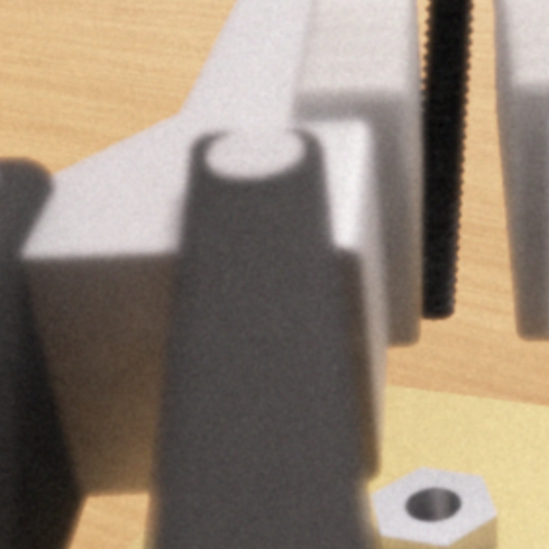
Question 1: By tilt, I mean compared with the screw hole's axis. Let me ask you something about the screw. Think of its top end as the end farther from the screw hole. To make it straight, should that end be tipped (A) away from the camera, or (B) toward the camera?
B
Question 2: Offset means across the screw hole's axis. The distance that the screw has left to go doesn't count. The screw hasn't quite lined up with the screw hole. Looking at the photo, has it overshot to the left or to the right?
It has overshot to the right.
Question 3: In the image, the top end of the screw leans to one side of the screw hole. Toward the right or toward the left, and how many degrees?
Toward the right, 6.0°
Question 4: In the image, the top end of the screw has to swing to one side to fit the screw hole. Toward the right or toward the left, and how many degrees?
Toward the left, 6.0°
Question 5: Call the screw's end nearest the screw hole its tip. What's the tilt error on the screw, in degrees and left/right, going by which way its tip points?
6.0° left
